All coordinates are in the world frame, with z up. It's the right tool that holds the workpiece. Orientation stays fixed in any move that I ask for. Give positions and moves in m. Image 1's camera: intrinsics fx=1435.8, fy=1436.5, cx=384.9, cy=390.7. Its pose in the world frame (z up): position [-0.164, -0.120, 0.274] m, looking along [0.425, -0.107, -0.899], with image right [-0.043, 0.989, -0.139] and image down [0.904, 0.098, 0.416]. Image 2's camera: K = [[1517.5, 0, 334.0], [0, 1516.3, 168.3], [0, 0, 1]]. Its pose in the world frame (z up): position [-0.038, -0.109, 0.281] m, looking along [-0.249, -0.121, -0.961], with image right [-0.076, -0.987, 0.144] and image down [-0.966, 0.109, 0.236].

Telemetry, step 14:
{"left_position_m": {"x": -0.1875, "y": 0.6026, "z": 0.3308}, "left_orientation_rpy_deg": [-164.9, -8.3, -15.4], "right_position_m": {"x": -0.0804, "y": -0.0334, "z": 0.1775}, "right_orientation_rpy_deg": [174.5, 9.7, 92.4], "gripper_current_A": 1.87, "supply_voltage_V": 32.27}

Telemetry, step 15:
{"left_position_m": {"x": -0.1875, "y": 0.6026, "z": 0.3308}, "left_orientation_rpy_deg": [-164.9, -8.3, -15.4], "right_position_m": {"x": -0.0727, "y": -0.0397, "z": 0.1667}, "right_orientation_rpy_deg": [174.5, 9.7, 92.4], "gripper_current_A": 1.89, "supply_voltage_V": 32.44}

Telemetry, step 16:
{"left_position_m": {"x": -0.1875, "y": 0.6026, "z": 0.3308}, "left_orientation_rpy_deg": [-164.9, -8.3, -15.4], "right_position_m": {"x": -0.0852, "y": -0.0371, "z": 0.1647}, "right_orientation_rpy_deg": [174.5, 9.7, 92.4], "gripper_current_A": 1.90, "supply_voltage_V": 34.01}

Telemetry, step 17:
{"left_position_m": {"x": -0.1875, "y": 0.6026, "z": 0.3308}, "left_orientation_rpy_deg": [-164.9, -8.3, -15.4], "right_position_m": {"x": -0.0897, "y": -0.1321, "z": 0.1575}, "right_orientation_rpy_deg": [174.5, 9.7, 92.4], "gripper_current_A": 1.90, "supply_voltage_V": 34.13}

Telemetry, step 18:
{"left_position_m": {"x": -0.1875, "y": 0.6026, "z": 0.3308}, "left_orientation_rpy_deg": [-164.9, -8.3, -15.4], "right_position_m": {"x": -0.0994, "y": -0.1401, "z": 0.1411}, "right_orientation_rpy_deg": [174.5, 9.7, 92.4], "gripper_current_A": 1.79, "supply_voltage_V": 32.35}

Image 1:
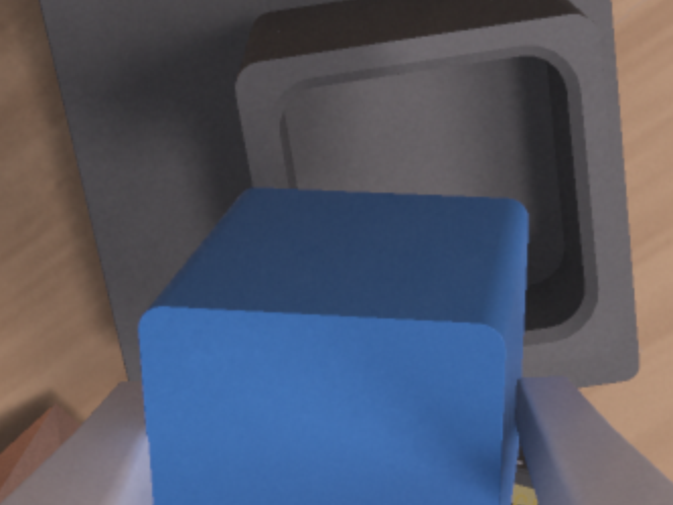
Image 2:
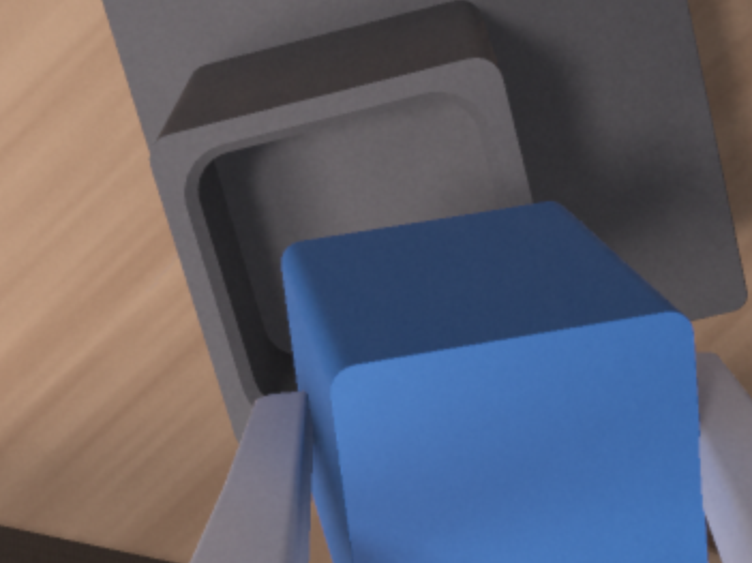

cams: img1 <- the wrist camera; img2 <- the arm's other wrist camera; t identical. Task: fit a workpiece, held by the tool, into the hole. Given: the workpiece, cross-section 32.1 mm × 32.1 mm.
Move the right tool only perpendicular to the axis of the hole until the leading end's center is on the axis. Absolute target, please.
{"x": -0.1018, "y": -0.1311, "z": 0.1394}
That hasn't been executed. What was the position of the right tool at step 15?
{"x": -0.0727, "y": -0.0397, "z": 0.1667}
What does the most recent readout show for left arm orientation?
[-164.9, -8.3, -15.4]
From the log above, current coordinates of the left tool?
{"x": -0.1875, "y": 0.6026, "z": 0.3308}
